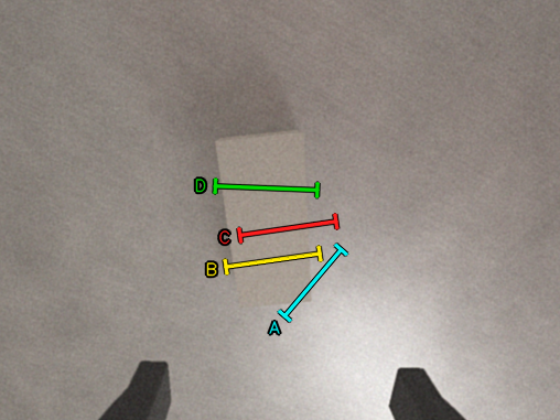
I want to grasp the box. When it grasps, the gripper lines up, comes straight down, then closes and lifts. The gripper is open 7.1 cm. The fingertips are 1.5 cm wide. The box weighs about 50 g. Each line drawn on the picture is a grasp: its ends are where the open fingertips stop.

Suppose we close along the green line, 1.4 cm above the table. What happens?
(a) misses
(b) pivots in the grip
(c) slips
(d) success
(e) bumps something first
d
